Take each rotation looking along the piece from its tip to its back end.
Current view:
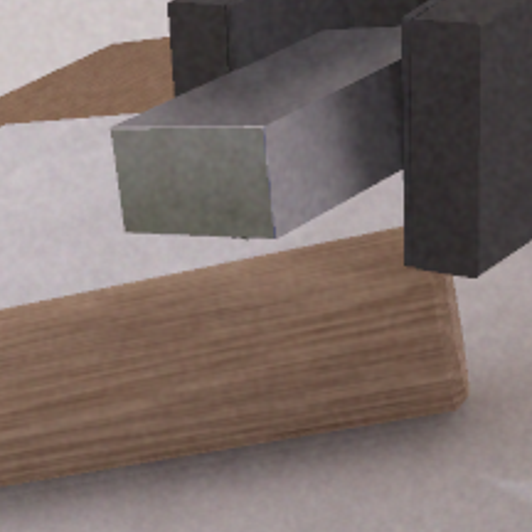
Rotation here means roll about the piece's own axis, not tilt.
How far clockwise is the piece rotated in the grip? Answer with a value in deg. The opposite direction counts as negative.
-7
